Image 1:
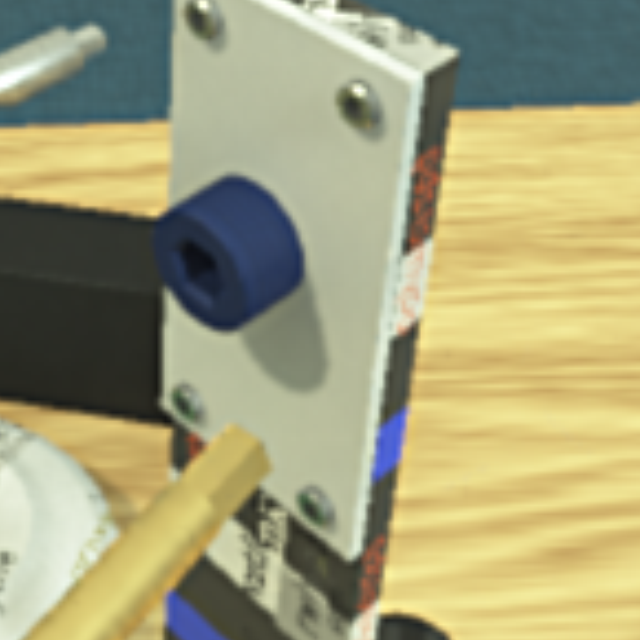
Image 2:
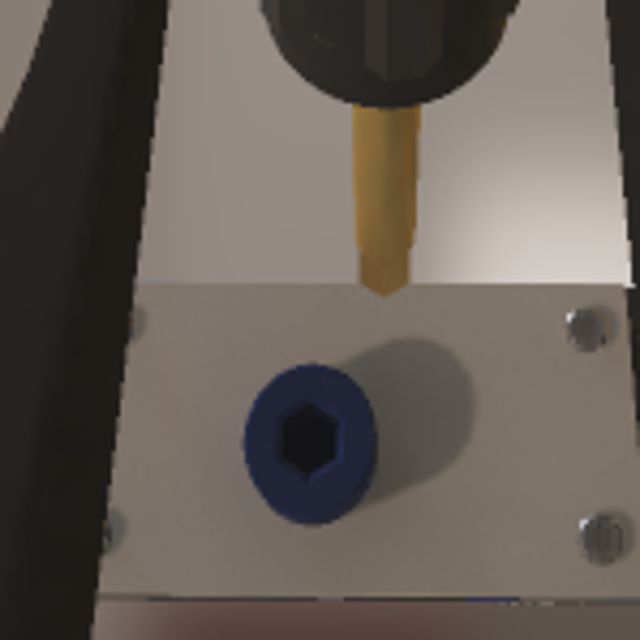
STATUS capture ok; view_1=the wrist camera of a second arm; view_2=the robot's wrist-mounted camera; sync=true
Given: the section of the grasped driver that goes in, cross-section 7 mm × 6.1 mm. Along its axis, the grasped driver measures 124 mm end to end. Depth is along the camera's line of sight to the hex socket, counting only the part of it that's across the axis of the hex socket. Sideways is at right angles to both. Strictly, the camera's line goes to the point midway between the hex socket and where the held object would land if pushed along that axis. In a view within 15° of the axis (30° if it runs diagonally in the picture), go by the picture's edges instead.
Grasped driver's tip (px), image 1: [247, 449]
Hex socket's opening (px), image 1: [197, 272]
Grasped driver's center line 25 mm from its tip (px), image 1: [98, 612]
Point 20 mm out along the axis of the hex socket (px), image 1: [63, 357]
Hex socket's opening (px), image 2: [309, 437]
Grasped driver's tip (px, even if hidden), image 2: [384, 268]
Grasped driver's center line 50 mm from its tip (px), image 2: [386, 51]
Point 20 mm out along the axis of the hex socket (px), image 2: [299, 408]
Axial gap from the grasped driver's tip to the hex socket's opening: 8.5 mm
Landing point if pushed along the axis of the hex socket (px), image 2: [385, 285]
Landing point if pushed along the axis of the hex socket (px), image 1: [300, 409]
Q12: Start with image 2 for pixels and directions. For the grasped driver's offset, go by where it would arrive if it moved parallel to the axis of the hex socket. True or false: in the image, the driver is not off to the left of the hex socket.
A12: True
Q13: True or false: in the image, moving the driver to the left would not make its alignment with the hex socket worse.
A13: True
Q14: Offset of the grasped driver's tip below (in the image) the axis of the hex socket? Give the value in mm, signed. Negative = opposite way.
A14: -16.3
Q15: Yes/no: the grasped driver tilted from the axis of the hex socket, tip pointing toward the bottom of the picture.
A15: Yes
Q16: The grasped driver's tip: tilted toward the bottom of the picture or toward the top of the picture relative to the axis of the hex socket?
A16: Down
